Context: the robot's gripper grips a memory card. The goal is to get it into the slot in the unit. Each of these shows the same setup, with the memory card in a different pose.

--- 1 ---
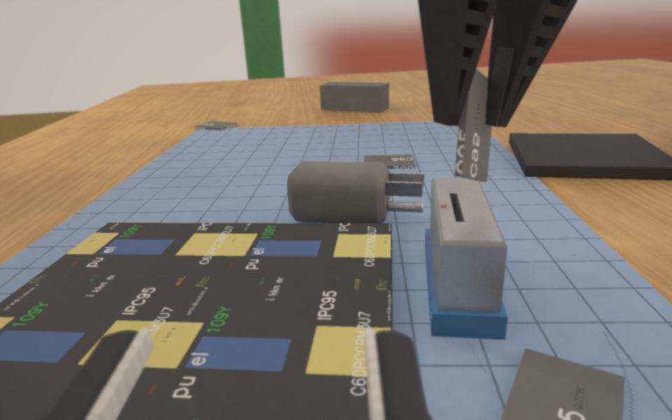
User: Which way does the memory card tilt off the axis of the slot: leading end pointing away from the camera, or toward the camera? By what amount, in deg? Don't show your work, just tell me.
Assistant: toward, 22 degrees

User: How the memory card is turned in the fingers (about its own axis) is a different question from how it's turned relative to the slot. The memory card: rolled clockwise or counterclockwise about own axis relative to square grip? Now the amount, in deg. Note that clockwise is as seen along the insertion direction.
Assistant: counterclockwise, 23 degrees

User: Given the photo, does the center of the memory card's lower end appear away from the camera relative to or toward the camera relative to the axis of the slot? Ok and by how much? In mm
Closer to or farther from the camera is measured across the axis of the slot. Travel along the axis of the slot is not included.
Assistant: toward, 4 mm

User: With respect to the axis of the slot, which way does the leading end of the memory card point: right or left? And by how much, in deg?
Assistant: left, 1 degree

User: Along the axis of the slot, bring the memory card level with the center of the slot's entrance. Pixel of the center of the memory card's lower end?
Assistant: (469, 212)

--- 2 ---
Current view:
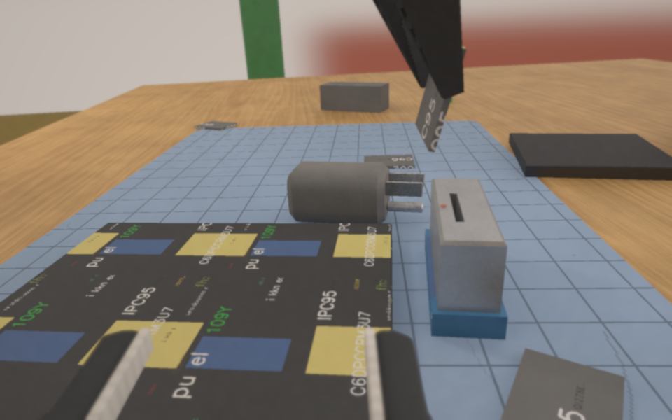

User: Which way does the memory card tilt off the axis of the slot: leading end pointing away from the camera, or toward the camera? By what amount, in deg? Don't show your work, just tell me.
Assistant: away, 5 degrees

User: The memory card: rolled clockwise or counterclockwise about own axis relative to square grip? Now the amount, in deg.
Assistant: counterclockwise, 2 degrees

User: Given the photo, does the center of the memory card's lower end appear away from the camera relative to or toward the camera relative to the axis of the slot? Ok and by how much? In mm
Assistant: away, 10 mm

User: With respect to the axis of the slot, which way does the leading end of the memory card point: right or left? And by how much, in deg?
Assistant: left, 14 degrees

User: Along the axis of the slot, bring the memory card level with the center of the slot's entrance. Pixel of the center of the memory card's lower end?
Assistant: (422, 194)

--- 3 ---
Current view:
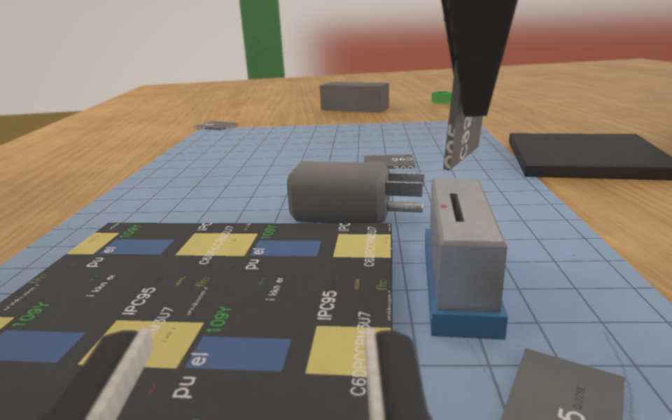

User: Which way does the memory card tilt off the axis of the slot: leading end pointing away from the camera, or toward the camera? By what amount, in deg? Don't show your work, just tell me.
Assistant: away, 4 degrees

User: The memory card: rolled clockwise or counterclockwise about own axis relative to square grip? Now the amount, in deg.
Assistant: clockwise, 26 degrees

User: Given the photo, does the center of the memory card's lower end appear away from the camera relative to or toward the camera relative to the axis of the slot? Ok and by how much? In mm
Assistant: toward, 5 mm

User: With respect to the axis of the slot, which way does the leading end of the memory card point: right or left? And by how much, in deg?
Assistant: left, 4 degrees

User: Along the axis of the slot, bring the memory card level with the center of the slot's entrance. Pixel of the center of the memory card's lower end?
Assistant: (458, 212)

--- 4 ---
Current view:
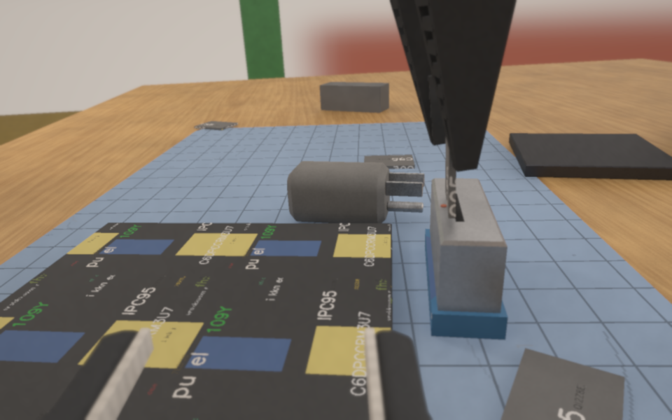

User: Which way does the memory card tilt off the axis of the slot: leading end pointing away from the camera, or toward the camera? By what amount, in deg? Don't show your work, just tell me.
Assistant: 0 degrees

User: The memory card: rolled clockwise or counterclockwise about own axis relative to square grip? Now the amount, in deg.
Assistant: clockwise, 12 degrees

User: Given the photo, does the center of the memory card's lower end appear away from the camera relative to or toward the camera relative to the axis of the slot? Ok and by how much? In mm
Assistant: toward, 1 mm

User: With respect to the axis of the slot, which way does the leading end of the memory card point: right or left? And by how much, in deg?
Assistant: right, 2 degrees

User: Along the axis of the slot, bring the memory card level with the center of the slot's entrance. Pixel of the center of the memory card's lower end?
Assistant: (449, 207)

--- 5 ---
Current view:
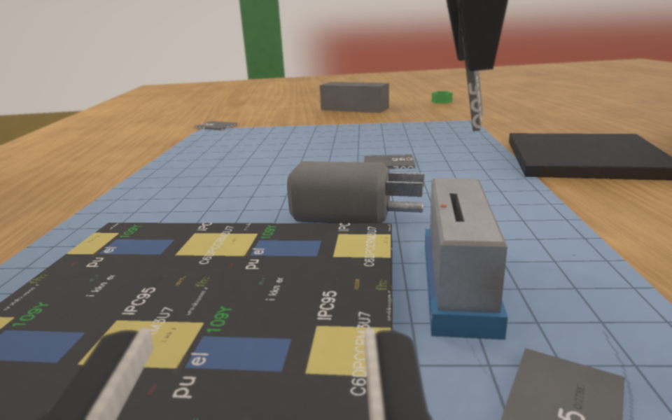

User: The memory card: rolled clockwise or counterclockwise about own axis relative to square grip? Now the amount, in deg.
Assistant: clockwise, 10 degrees

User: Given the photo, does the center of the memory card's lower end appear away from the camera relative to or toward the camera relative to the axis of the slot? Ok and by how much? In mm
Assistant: toward, 1 mm

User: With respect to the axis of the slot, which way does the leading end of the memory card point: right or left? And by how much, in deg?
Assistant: right, 10 degrees

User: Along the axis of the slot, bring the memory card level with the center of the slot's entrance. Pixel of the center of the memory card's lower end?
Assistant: (472, 208)

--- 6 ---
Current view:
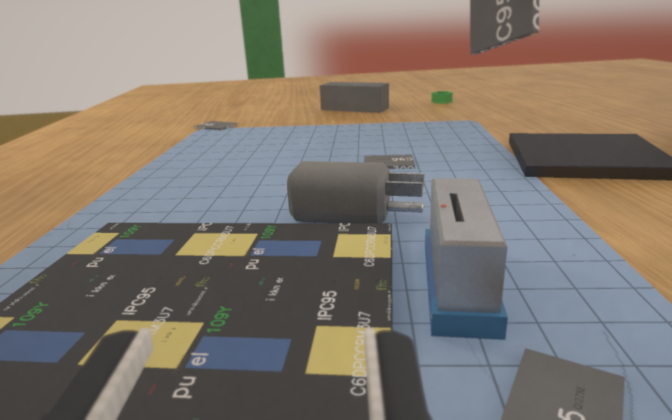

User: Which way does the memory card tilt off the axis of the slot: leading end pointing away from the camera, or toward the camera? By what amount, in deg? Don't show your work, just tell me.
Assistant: toward, 16 degrees

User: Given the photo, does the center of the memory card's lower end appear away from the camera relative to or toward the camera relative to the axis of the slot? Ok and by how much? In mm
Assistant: toward, 6 mm

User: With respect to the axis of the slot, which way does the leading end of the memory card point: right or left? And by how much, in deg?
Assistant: right, 4 degrees

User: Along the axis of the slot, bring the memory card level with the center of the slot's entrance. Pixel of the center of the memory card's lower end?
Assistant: (487, 216)

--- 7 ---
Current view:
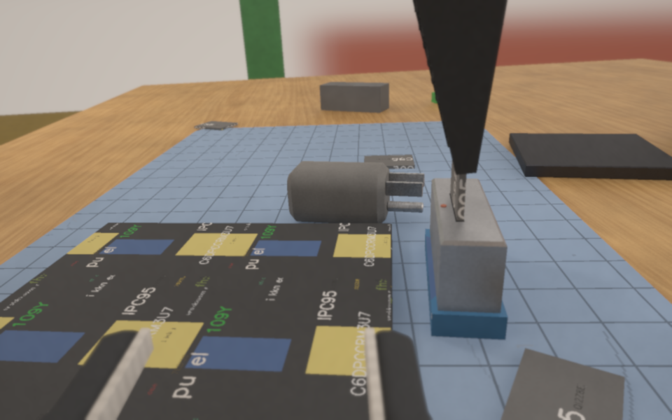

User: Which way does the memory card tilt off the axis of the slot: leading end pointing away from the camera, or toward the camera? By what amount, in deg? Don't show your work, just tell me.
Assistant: 0 degrees

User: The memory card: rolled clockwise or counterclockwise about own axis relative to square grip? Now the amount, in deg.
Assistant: 0 degrees

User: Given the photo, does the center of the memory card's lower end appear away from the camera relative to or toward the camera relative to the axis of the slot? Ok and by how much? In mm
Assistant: 0 mm

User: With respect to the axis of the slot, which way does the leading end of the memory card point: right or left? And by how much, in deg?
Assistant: 0 degrees

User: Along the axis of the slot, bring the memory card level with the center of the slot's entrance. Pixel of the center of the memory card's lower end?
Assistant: (456, 206)

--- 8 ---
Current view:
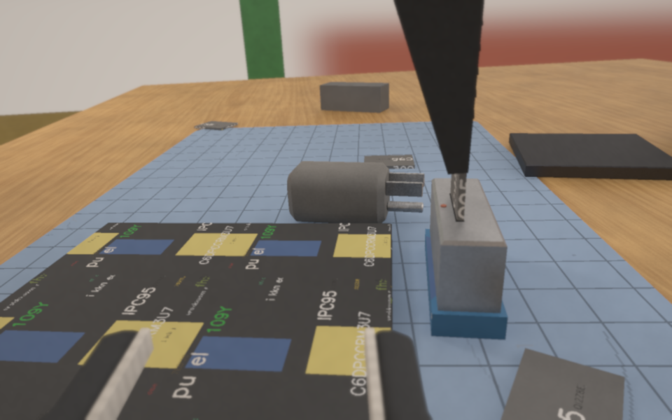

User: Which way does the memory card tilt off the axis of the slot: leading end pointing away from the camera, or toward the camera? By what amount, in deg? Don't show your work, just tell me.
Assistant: 0 degrees

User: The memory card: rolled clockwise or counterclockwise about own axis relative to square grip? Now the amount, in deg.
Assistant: counterclockwise, 8 degrees

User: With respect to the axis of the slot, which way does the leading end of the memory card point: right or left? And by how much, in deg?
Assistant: 0 degrees

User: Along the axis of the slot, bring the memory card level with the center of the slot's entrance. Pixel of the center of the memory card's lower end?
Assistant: (456, 206)
